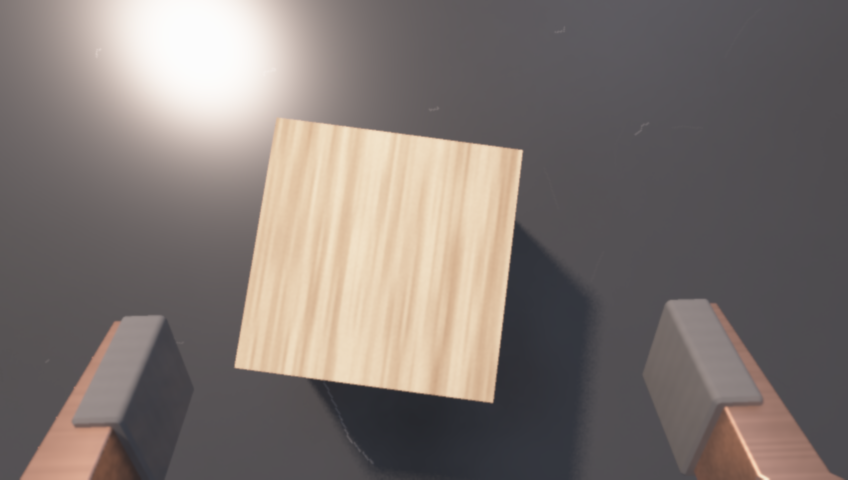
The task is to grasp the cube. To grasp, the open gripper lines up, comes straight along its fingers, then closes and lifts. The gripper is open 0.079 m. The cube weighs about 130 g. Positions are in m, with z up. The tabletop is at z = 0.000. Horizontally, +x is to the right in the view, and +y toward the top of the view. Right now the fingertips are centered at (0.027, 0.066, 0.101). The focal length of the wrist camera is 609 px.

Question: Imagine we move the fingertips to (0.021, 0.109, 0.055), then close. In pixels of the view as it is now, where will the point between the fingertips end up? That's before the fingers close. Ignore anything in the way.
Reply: (397, 162)

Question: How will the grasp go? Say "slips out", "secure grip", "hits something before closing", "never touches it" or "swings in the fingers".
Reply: secure grip
